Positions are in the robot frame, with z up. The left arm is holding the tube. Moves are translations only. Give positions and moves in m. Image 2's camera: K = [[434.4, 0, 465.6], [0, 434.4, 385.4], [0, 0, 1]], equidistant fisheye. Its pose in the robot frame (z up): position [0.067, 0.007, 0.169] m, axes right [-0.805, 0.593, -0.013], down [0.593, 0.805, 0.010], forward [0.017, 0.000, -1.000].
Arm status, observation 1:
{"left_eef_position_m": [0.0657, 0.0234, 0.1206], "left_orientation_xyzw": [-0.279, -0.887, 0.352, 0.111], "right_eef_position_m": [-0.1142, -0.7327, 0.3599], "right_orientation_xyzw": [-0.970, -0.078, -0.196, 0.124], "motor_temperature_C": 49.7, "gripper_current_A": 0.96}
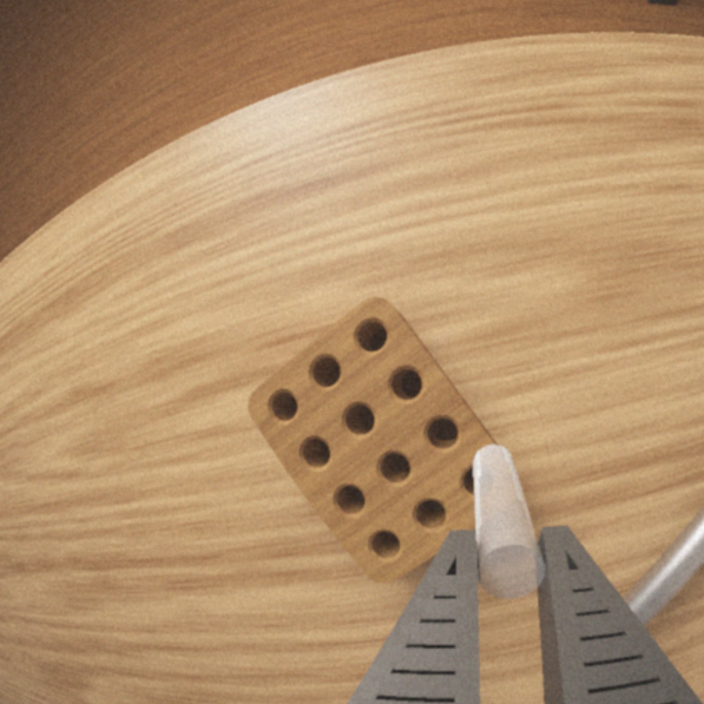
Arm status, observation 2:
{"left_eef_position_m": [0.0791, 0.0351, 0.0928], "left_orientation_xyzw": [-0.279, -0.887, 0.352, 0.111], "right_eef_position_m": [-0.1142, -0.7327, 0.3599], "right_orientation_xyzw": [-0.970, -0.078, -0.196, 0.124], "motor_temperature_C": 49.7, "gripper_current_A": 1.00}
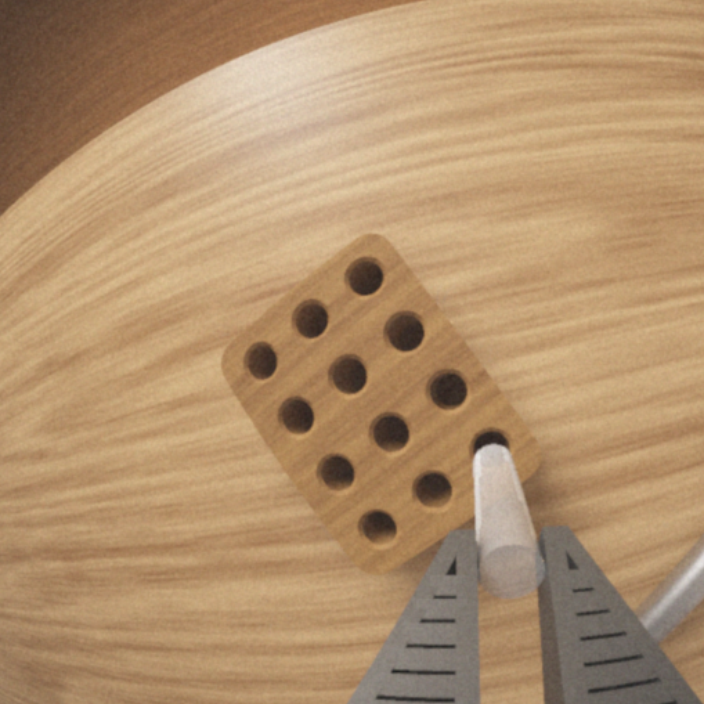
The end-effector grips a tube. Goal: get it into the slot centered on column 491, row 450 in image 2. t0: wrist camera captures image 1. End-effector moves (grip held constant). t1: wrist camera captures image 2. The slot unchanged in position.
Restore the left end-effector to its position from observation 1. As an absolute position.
[0.0657, 0.0234, 0.1206]
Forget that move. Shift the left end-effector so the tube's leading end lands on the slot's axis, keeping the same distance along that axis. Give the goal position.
[0.0783, 0.0347, 0.0928]
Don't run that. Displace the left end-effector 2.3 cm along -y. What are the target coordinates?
[0.0791, 0.0121, 0.0928]
